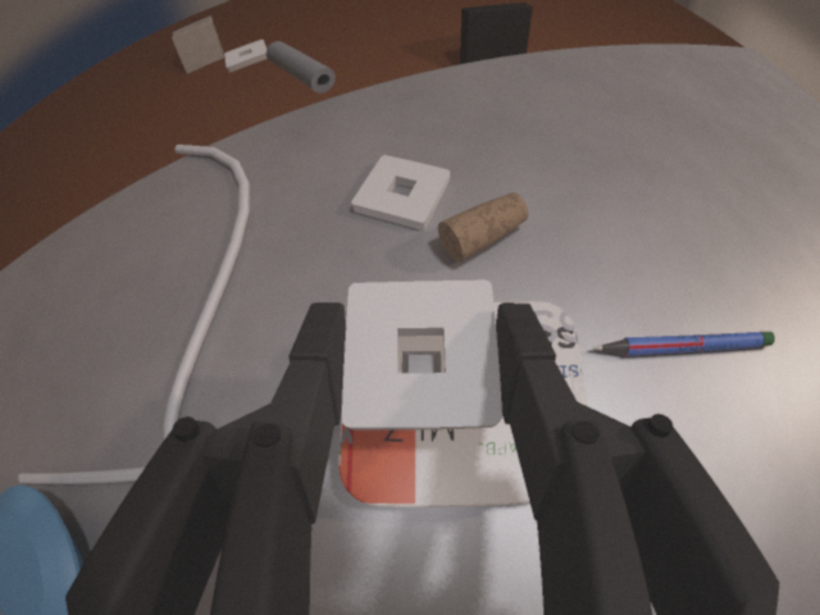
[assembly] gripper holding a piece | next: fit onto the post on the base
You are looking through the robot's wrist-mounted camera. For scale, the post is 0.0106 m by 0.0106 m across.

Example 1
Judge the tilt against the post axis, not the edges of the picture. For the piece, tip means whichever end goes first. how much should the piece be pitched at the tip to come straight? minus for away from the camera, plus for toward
+4°
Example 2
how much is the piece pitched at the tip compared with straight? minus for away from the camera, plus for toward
-4°
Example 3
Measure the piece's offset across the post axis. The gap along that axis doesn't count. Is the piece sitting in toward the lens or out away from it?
out
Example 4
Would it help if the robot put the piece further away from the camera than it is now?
No
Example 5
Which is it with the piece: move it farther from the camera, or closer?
Move it closer to the camera, 1.7 mm.
